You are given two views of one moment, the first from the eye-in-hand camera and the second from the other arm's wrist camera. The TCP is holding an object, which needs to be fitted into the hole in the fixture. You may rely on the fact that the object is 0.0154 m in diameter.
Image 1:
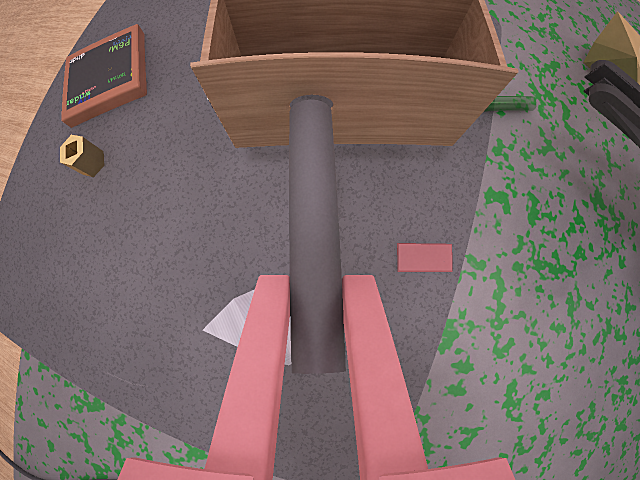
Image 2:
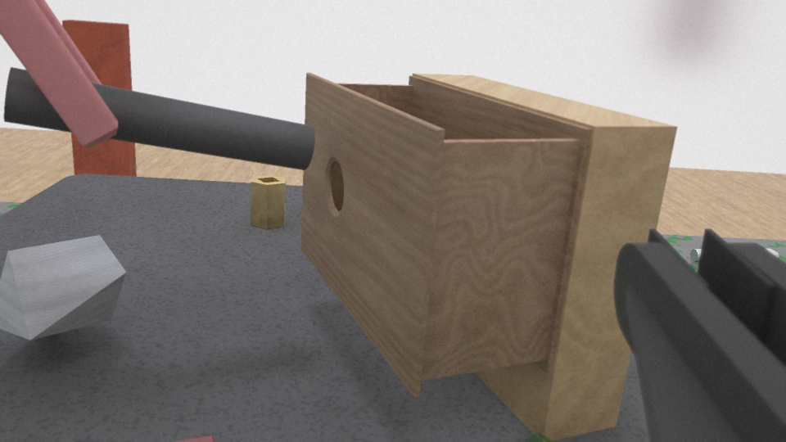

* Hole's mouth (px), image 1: (311, 107)
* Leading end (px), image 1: (310, 113)
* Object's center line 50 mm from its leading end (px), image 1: (314, 243)
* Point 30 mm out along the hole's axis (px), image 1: (313, 175)
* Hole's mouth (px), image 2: (334, 186)
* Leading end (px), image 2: (306, 147)
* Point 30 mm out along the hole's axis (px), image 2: (248, 189)
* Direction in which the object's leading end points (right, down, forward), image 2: [0.88, 0.12, 0.46]
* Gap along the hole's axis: 10.2 mm
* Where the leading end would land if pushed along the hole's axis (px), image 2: (335, 147)
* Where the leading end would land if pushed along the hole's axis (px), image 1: (310, 90)

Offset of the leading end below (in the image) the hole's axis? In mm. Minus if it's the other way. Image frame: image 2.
-13.6

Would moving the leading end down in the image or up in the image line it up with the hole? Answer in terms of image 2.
Down

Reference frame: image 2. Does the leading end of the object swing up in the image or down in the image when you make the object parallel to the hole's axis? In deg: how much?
Up, 10°

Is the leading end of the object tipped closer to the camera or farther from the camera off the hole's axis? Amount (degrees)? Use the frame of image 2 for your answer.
Farther, 3°
